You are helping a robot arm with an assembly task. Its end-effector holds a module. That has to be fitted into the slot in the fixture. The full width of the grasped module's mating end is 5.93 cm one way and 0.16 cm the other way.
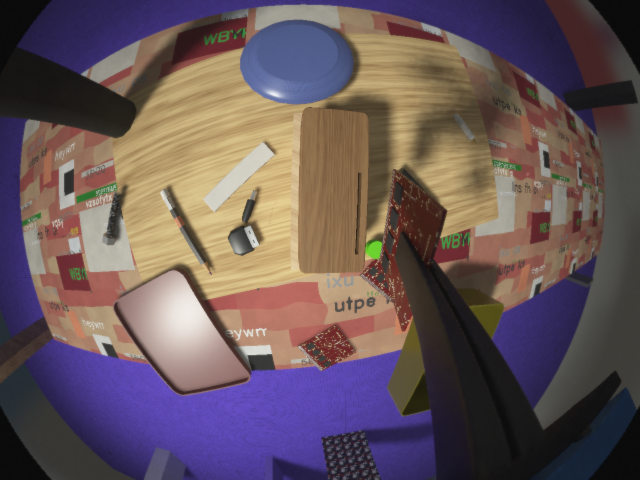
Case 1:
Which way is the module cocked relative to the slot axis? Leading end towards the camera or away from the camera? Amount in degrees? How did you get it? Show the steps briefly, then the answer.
Leading end at (387, 218)
20 mm back along its center line: (396, 234)
If it were straight, that would be at (403, 221)
The difference has a component of 2.2 px towards the camera
At about 1.68 px/mm, that's 2.2 / 1.68 = 1.3 mm
Its back end leans asin(1.3 / 20) = 4° that way, so its leading end points away from the camera
=> 4° away
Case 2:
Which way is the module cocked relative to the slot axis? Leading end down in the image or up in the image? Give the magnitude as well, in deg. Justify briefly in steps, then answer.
Leading end at (387, 218)
20 mm back along its center line: (396, 234)
If it were straight, that would be at (403, 221)
The difference has a component of 13.8 px down in the image
At about 1.95 px/mm, that's 13.8 / 1.95 = 7.1 mm
Its back end leans asin(7.1 / 20) = 21° that way, so its leading end points up in the image
=> 21° up
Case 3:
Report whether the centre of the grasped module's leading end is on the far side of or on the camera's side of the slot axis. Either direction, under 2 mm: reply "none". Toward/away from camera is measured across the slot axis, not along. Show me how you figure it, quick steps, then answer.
Leading end at (387, 218), slot at (358, 213)
Gap along the axis ≈ 33.4 mm
Pushed straight in, it lands at (368, 214)
Its miss has a component of 9.9 px away from the camera
Scale that way ≈ 1.3 px/mm
Offset = 9.9 / 1.3 = 7.6 mm
=> Far side
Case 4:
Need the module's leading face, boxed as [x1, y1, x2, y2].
[379, 170, 395, 258]
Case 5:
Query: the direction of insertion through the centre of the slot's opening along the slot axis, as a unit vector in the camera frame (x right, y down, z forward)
[-0.13, -0.18, 0.98]
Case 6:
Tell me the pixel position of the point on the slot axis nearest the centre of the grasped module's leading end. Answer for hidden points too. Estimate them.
(375, 218)
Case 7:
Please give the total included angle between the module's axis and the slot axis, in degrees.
21
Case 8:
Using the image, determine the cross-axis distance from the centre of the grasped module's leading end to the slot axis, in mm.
7.8
